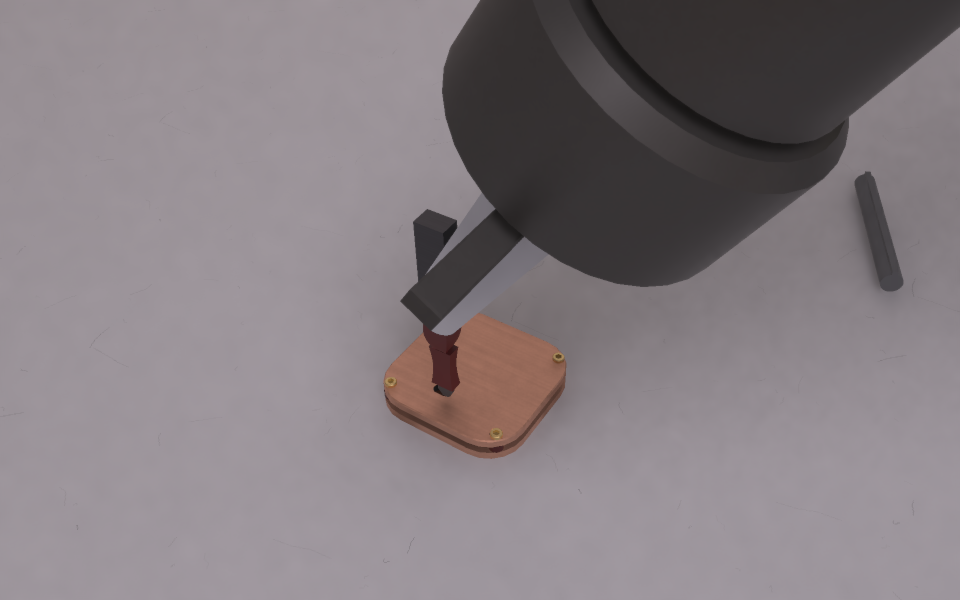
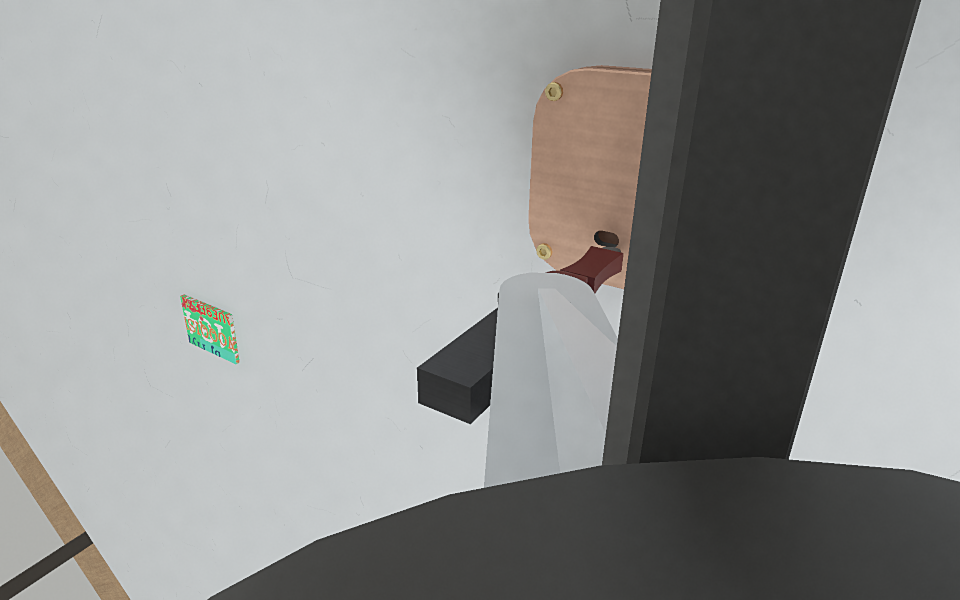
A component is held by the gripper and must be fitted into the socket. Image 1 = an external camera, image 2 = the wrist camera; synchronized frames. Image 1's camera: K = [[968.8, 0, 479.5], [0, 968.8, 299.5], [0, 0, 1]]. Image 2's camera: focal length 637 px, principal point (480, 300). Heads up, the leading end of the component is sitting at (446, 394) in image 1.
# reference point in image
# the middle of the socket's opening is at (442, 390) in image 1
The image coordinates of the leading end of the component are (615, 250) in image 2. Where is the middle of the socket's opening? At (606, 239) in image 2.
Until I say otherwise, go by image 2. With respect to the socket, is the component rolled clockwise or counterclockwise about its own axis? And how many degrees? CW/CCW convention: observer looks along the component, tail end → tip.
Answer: 0 degrees

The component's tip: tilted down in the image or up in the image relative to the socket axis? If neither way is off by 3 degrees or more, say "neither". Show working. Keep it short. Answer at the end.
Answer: Tip at (615, 250)
50 mm back along its center line: (510, 339)
If it were straight, that would be at (512, 338)
The difference has a component of 2.5 px down in the image
At about 4.89 px/mm, that's 2.5 / 4.89 = 0.5 mm
Its tail end leans asin(0.5 / 50) = 1° that way, so its tip points up in the image
Answer: neither

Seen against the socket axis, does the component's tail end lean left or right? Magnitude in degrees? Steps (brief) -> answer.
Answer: Tip at (615, 250)
50 mm back along its center line: (510, 339)
If it were straight, that would be at (512, 338)
The difference has a component of 2.9 px left
At about 5.09 px/mm, that's 2.9 / 5.09 = 0.6 mm
Its tail end leans asin(0.6 / 50) = 1° that way, so its tip points right
Answer: left, 1 degree

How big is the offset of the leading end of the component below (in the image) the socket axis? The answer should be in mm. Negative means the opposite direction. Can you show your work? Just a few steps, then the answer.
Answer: Tip at (615, 250), socket at (606, 239)
Gap along the axis ≈ 1.5 mm
Pushed straight in, it lands at (617, 248)
Its miss has a component of 7.4 px down in the image
Scale that way ≈ 3.92 px/mm
Offset = 7.4 / 3.92 = 1.9 mm
Answer: 1.9
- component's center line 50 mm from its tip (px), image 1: (438, 277)
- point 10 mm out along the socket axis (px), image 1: (441, 369)
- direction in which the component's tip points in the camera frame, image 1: [0.02, 0.74, 0.67]
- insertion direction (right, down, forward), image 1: [0.01, 0.74, 0.67]
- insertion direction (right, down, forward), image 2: [0.53, -0.37, 0.76]
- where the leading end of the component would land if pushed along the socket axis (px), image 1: (446, 397)
